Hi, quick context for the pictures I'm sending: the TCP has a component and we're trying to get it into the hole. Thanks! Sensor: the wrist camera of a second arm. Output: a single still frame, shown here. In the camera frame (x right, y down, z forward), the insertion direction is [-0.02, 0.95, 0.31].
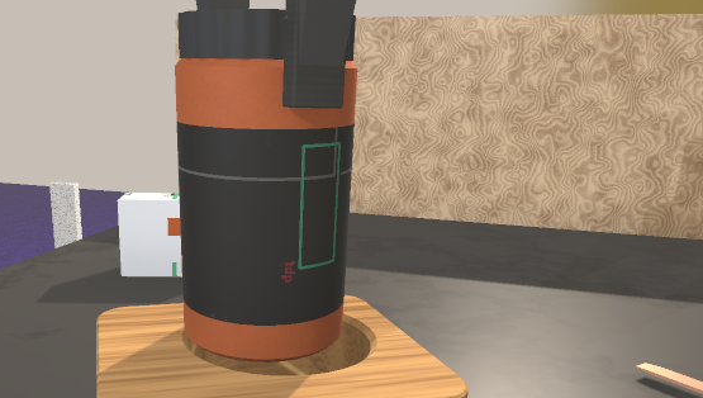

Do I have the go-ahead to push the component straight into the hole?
No. Tilt the component's tail end 2° away from the camera, pivoting on its bottom. Shift the component 6 mm right. Then slide it straight in.
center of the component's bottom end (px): (263, 329)
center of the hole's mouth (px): (279, 334)
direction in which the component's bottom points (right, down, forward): [-0.01, 0.94, 0.35]
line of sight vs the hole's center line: 68°
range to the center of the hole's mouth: 21.9 cm
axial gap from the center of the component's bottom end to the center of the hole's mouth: 1 mm
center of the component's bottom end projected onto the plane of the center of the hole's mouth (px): (263, 332)
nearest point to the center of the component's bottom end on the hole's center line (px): (279, 330)
